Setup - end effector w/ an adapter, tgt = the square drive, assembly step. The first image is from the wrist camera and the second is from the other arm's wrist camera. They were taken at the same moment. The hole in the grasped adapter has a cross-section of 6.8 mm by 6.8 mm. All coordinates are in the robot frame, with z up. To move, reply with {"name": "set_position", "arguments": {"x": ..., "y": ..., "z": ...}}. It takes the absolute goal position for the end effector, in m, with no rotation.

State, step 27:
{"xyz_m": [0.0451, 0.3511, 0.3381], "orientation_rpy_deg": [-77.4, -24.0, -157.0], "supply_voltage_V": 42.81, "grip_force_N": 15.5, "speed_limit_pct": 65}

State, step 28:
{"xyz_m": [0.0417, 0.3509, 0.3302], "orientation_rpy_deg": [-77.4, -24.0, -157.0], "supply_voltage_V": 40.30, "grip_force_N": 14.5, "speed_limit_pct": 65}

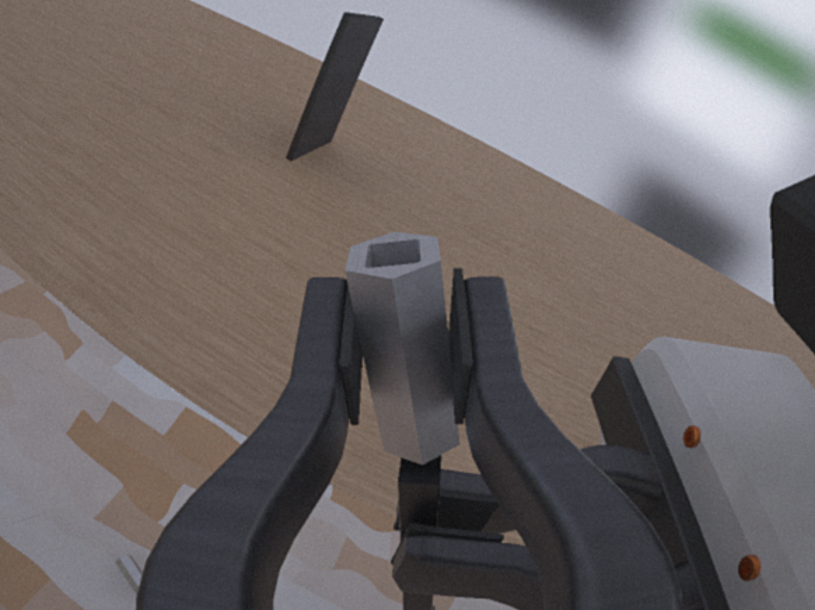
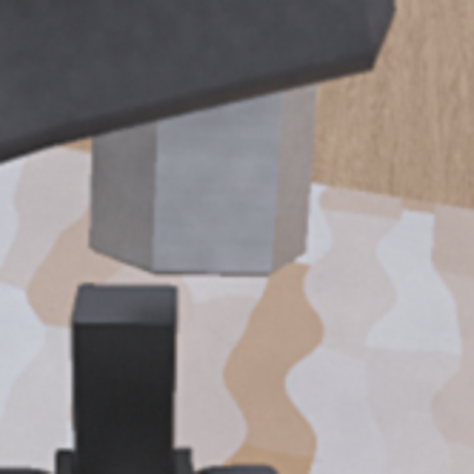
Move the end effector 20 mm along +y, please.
{"name": "set_position", "arguments": {"x": 0.0417, "y": 0.3709, "z": 0.3302}}

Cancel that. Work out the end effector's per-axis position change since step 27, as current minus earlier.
[-0.0034, -0.0002, -0.0079]

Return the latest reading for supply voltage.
40.30 V
